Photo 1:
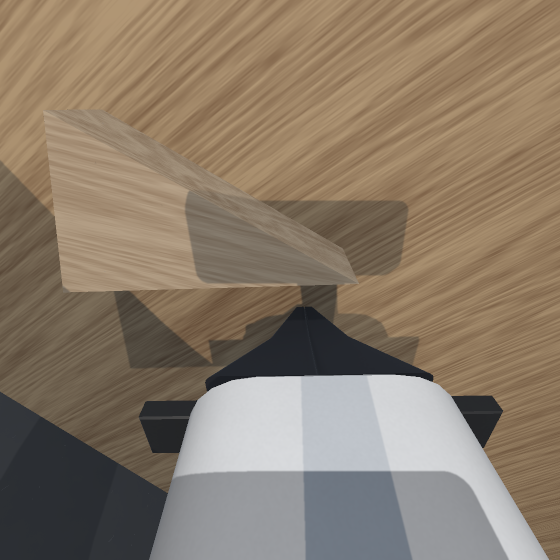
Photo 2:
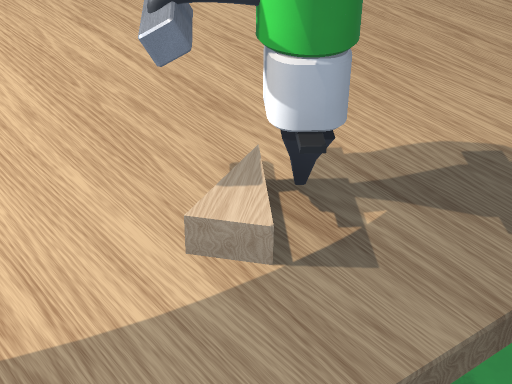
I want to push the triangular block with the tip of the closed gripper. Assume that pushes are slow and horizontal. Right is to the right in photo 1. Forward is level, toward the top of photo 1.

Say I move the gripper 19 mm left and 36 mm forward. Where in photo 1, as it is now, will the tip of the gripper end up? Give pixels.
(258, 237)

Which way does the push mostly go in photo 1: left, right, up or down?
up

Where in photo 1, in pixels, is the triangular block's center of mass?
(178, 223)

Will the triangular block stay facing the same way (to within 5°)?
No.
